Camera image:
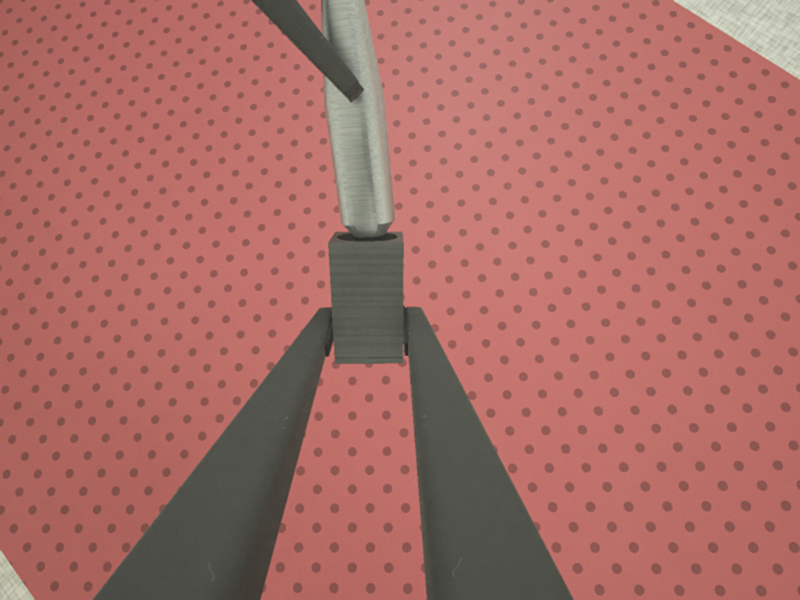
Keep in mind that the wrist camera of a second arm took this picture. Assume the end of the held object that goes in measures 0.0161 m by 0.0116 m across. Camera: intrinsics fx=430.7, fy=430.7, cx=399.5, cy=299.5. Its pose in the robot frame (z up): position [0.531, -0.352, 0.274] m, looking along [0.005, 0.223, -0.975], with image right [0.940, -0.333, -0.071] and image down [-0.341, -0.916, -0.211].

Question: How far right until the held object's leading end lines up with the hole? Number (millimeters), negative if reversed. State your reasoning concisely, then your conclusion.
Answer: Leading end at x=369, y=233, hole at x=367, y=236
Gap along the axis ≈ 1.2 mm
Pushed straight in, it lands at x=369, y=237
Its miss has a component of 2.5 px right
Scale that way ≈ 3.36 px/mm
Offset = 2.5 / 3.36 = 0.7 mm
So: -0.7
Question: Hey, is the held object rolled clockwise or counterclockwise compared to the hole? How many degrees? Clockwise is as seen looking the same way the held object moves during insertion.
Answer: Clockwise, 12°
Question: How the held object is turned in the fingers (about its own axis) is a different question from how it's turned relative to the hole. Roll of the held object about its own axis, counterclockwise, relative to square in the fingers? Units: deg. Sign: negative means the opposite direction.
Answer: -13
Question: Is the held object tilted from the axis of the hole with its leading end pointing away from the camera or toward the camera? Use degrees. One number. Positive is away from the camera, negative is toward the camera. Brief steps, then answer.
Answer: Leading end at x=369, y=233
50 mm back along its center line: x=346, y=38
If it were straight, that would be at x=365, y=40
The difference has a component of 2.5 px toward the camera
At about 0.94 px/mm, that's 2.5 / 0.94 = 2.7 mm
Its back end leans asin(2.7 / 50) = 3° that way, so its leading end points away from the camera
So: 3
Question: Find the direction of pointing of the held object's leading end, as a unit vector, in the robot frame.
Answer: [-0.23, -0.78, -0.58]
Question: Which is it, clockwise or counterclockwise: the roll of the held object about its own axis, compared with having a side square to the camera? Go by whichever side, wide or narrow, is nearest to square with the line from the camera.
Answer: Clockwise
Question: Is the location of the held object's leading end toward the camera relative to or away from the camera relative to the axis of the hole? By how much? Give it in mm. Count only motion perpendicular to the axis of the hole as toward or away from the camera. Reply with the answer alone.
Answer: Toward, 2.0 mm
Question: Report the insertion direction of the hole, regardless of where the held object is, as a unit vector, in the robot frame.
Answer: [-0.32, -0.79, -0.52]
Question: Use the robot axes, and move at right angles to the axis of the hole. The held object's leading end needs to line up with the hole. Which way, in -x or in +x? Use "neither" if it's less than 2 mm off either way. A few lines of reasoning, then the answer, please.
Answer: Move right ≈ -0.7 mm, along [0.95, -0.30, -0.13]
Move away from the camera ≈ 2.0 mm, along [0.05, 0.54, -0.84]
x: -0.7 × 0.95 + 2.0 × 0.05 = -0.6 mm
So: neither
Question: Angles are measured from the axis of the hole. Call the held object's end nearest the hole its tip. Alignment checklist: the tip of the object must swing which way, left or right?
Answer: left
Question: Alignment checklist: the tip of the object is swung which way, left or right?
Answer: right
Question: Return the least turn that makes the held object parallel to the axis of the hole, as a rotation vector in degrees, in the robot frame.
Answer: [-3, 4, -4]
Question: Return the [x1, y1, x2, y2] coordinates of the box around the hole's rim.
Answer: [337, 232, 397, 241]
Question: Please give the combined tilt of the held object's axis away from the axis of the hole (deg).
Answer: 6°
